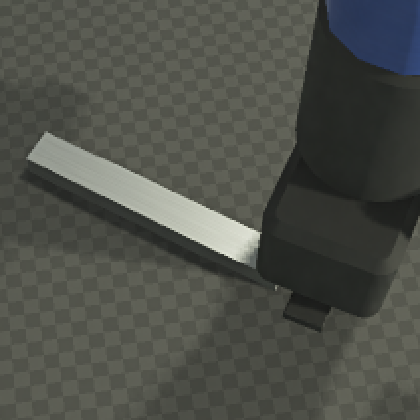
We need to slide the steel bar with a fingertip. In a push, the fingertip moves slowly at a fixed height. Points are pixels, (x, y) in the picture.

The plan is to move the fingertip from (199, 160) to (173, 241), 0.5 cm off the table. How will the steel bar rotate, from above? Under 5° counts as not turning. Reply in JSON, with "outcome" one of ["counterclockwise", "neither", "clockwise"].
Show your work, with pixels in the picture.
In the picture, it goes mostly down.
The center of mass is at (157, 209).
The push's line passes right of the center of mass.
Pushing down, right of the center of mass, turns it clockwise.
Answer: {"outcome": "clockwise"}
